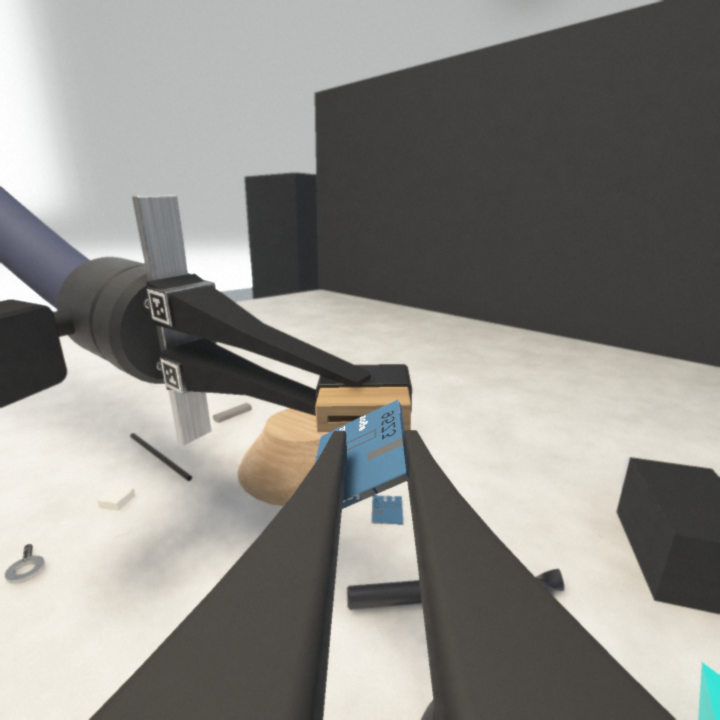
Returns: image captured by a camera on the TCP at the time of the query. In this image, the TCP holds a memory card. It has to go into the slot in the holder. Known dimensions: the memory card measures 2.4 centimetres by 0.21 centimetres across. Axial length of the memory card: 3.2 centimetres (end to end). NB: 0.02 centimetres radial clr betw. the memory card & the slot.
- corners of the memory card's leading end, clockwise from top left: (320, 436), (397, 399), (401, 405), (324, 441)
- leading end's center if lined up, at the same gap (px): (361, 465)
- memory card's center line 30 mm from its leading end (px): (356, 492)
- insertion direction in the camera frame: [0.02, -0.37, 0.93]
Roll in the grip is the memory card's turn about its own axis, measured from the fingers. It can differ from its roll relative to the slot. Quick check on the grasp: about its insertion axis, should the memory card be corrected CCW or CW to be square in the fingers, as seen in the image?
CW
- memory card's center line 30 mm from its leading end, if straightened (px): (356, 493)
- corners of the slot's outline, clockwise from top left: (327, 416), (399, 415), (398, 421), (328, 422)
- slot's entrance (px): (363, 418)
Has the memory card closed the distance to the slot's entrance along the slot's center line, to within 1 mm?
no
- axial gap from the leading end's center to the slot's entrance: 27.0 mm
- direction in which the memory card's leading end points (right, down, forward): [0.02, -0.37, 0.93]
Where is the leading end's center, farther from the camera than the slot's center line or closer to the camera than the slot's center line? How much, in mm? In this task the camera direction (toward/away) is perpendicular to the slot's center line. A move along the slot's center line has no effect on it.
closer, 14.6 mm
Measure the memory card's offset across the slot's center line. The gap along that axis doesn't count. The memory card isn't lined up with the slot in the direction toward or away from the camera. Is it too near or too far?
Too near
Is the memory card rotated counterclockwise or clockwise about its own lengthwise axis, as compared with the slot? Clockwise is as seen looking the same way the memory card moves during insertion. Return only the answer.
counterclockwise
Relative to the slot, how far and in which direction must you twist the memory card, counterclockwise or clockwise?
Twist it 28° clockwise.
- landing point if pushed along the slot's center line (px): (362, 380)
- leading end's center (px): (360, 420)
